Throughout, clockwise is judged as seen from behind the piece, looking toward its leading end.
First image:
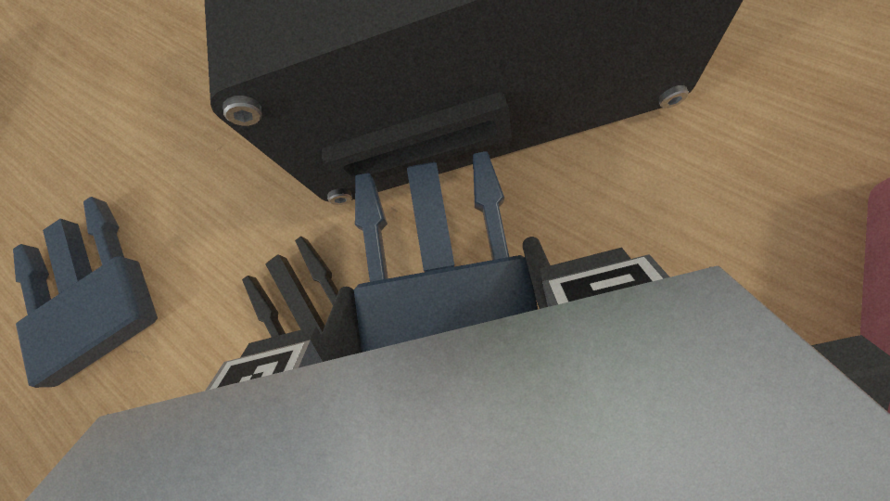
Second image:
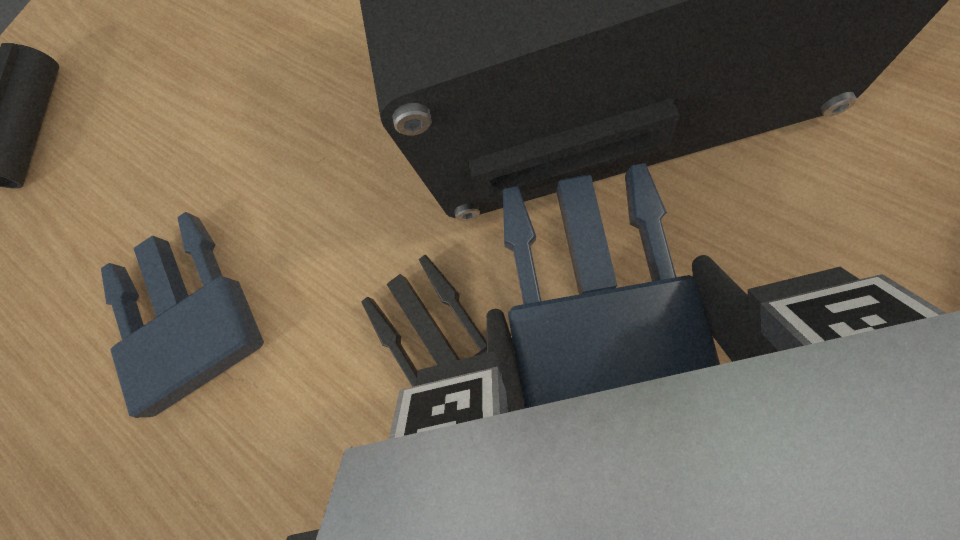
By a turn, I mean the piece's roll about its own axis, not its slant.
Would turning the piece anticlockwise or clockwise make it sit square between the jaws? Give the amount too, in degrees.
anticlockwise, 8°
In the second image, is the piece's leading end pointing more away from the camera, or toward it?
away
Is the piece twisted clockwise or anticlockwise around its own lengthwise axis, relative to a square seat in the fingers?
clockwise
